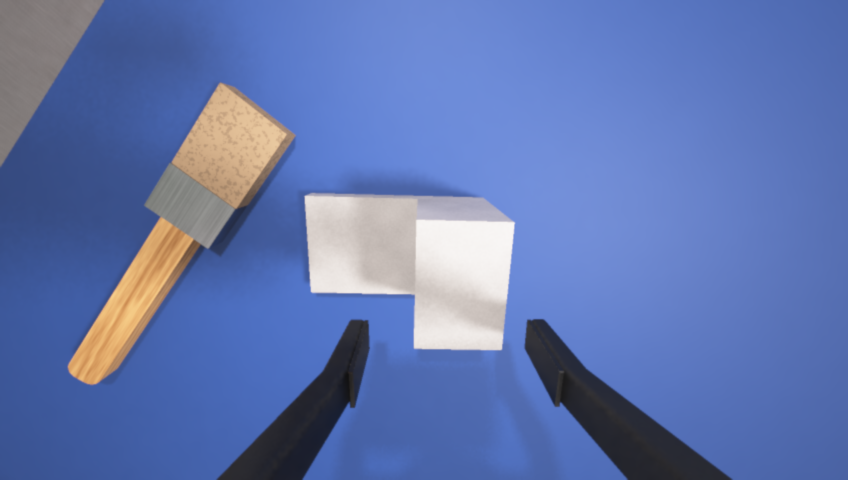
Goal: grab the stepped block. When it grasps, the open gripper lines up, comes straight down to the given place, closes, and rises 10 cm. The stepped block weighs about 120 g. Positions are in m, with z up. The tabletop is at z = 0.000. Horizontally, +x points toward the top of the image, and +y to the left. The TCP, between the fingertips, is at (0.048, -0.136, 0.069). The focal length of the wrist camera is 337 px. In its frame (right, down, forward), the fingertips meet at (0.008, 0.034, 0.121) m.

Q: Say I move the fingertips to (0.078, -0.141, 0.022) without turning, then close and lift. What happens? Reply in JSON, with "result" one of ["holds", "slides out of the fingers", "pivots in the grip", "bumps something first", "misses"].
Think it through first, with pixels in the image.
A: Open fingertips: (390, 223) and (509, 223)
Their height above the table: 0.022 m
Way in: clear.
The fingers overlap it by 0.039 m from their tips.
Width at the pads: 0.034 m
Once gripped, the pads press on it head-on.
Weight: about 120 g
Center of mass: (431, 257), 0.019 m horizontally from the middle of where it's gripped
The pads can hold that.
Answer: {"result": "holds"}
